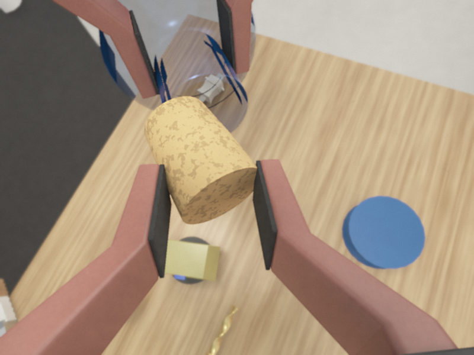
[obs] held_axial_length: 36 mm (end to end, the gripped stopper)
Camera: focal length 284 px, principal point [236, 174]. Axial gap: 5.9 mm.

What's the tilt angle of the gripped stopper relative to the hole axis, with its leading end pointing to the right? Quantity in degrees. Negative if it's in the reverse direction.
-12.3
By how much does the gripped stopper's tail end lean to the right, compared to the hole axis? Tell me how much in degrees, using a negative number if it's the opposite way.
12.3
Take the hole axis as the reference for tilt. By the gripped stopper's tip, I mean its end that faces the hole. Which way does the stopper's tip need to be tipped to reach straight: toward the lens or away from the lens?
Away from the lens, by 12.5°.
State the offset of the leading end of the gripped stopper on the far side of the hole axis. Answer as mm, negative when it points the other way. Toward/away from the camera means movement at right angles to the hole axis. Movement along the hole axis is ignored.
-4.4
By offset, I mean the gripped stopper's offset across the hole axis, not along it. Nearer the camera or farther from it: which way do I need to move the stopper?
Farther from it.
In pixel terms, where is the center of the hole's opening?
[208, 112]
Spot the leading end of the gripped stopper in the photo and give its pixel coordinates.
[176, 123]
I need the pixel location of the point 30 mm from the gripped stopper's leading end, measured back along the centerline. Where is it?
[214, 183]
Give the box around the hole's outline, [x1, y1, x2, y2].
[172, 80, 242, 139]
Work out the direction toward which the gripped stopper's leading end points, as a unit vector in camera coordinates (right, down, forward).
[-0.52, -0.76, 0.40]
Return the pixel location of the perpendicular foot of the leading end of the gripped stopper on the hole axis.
[211, 121]
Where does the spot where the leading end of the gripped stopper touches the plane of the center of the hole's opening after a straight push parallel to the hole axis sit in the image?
[174, 113]
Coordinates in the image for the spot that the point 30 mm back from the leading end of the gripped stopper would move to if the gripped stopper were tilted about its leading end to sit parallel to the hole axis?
[192, 181]
